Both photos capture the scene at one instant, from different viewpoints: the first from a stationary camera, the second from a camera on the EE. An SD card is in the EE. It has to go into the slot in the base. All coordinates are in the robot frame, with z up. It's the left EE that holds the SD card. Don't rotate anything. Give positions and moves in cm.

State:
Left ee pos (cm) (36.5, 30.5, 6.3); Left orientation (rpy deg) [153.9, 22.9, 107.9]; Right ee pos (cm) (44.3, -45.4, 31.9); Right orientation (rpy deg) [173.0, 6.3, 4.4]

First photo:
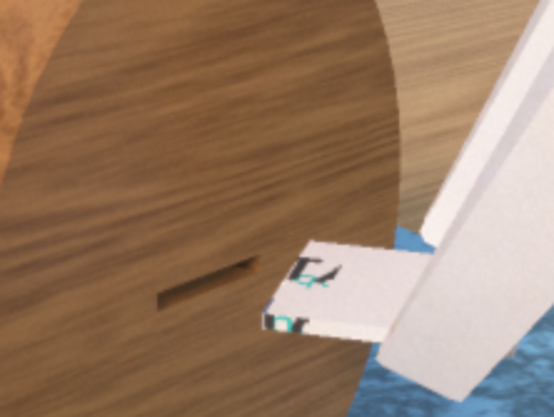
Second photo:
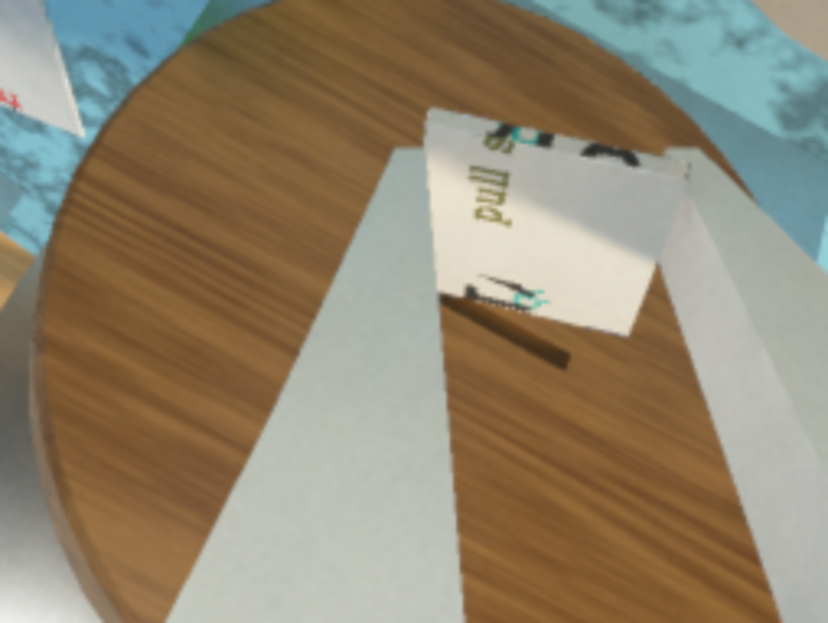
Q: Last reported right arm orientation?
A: [173.0, 6.3, 4.4]
